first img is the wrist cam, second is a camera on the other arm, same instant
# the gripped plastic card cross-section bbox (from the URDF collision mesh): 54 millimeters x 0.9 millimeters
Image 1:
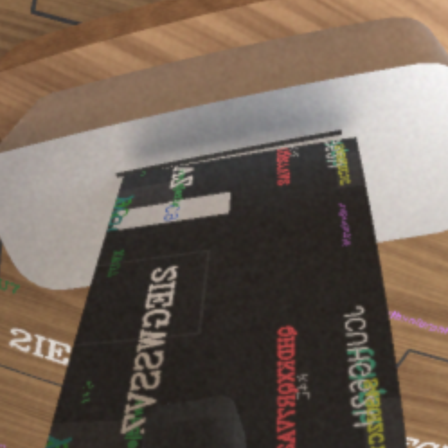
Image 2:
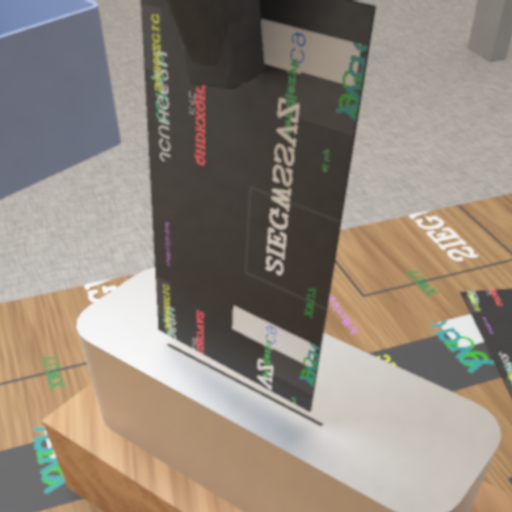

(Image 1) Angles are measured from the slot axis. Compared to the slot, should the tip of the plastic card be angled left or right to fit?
Right.
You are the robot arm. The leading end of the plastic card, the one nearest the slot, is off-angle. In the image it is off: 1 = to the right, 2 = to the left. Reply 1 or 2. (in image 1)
2
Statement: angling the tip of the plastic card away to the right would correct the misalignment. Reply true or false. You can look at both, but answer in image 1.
true
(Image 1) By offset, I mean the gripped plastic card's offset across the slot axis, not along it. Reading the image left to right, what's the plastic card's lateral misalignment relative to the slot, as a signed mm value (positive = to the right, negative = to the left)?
+2.8 mm
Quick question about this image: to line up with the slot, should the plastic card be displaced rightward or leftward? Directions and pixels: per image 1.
It should be displaced leftward.
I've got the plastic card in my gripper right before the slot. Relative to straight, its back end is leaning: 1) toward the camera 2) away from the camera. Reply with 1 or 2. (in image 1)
2
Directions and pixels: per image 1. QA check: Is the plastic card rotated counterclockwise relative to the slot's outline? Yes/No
No
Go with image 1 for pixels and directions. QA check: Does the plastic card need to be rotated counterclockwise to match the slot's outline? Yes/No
Yes
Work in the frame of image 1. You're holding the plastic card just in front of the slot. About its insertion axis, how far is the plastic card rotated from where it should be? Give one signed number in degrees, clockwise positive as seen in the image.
+2°
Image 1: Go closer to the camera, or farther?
Farther.
